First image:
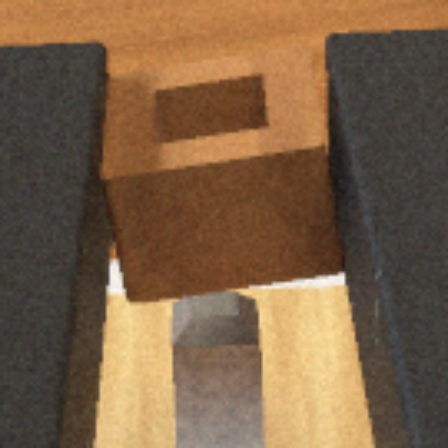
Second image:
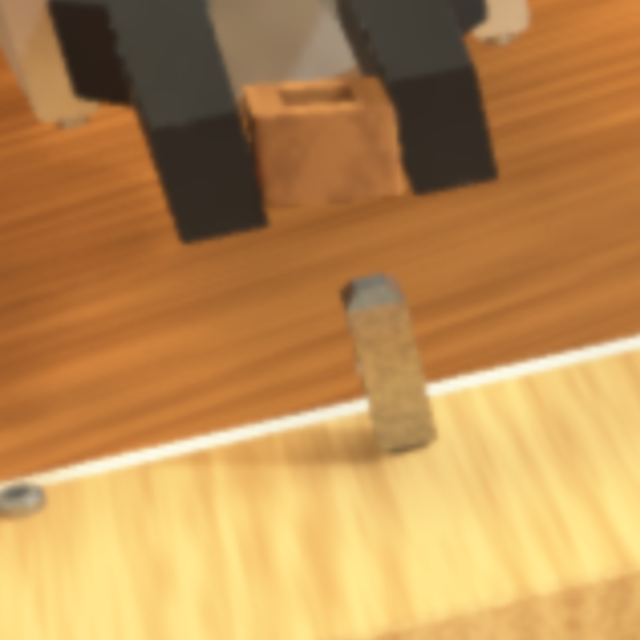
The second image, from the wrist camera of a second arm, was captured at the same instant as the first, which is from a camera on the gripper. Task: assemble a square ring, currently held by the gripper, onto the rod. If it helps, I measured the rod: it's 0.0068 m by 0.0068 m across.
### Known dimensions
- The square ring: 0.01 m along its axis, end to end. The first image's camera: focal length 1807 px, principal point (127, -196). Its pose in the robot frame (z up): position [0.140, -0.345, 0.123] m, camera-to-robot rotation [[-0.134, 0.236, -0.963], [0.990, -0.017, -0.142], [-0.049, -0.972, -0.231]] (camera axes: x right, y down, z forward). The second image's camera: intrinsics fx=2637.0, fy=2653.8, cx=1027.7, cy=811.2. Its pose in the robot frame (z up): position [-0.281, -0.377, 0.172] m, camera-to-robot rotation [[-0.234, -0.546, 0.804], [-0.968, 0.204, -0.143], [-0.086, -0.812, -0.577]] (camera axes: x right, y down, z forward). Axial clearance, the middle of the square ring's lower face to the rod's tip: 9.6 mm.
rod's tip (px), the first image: (214, 304)
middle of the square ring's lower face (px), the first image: (232, 231)
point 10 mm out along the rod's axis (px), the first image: (209, 185)
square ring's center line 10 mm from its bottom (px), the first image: (209, 110)
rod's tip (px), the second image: (368, 282)
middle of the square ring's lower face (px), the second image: (327, 185)
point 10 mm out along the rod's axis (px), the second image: (348, 199)
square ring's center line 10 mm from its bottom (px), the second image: (317, 97)
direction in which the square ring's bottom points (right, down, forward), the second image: [-0.01, 0.88, 0.47]
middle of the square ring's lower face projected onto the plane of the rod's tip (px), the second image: (347, 263)
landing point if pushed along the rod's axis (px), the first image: (237, 351)

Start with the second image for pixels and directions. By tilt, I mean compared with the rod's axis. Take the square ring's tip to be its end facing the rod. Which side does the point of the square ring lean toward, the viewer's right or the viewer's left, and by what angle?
The viewer's left, 7°

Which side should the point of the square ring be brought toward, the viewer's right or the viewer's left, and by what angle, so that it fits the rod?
The viewer's right, 7°

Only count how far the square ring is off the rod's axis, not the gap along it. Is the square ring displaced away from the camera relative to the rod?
Yes

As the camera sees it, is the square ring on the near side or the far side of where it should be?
the far side

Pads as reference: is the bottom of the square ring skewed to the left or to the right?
left

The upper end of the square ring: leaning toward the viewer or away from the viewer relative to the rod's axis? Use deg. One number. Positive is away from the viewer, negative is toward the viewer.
+5

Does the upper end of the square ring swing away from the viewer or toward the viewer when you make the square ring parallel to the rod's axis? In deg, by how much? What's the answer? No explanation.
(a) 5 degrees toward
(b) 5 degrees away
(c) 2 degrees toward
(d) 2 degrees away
a

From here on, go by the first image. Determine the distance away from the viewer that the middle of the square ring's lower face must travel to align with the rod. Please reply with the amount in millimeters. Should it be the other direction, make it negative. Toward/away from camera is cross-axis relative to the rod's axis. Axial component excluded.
+7.0
